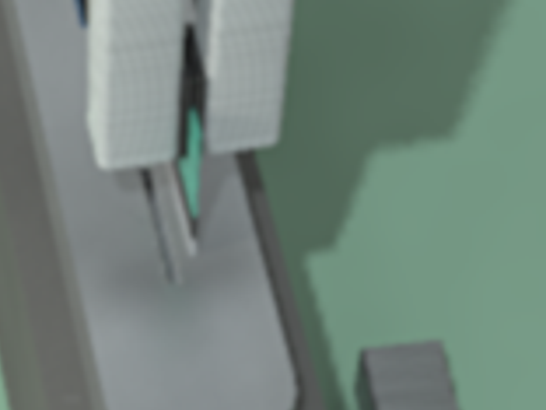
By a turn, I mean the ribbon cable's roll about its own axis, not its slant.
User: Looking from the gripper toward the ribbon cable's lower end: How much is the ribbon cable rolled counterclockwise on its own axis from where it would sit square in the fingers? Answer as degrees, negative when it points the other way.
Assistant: 0
